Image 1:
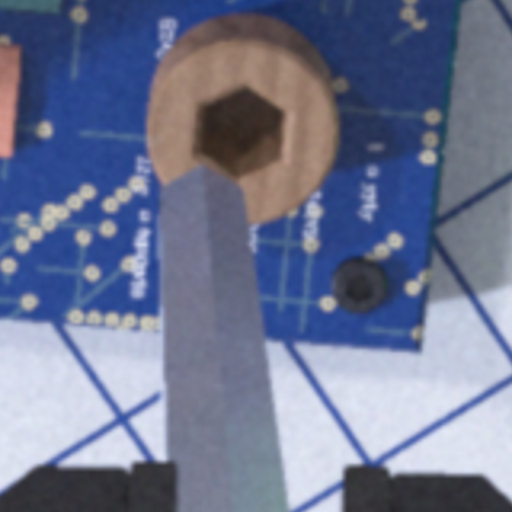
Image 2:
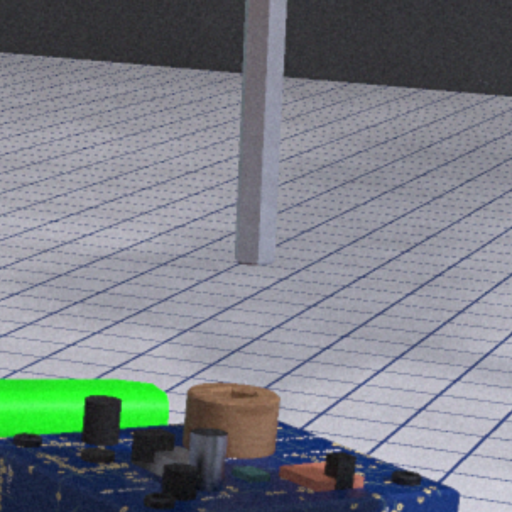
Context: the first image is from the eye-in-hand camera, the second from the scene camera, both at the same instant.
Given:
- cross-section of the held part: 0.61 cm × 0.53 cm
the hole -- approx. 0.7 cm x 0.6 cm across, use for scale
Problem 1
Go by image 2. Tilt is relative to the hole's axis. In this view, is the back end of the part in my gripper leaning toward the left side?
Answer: Yes

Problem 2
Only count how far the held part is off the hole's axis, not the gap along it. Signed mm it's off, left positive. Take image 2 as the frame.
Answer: -1.2 mm

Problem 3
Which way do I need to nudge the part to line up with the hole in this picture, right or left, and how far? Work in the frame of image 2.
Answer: Left, 1.2 mm

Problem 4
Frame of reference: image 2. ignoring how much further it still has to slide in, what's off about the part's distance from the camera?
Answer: it's too close
